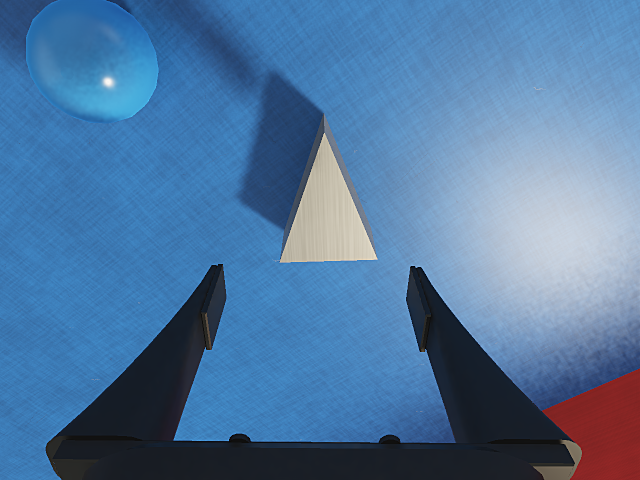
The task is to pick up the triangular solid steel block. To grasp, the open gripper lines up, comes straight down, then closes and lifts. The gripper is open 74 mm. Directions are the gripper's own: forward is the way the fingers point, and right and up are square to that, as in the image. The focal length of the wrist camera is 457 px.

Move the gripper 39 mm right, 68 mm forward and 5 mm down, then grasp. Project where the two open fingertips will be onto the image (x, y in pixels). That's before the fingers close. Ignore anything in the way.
(320, 216) and (457, 217)

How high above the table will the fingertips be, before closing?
24 mm

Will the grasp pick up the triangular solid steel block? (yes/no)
no

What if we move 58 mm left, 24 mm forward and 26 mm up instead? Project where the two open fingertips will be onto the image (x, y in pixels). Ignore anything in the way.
(92, 197) and (268, 199)

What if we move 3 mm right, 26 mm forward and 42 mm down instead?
(247, 321) and (395, 322)

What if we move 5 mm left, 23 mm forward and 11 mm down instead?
(224, 272) and (385, 274)

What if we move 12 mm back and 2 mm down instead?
(220, 302) and (412, 304)

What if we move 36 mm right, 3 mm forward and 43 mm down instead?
(314, 355) and (475, 357)

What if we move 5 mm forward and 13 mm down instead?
(230, 298) and (402, 300)

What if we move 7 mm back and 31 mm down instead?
(228, 351) and (402, 352)
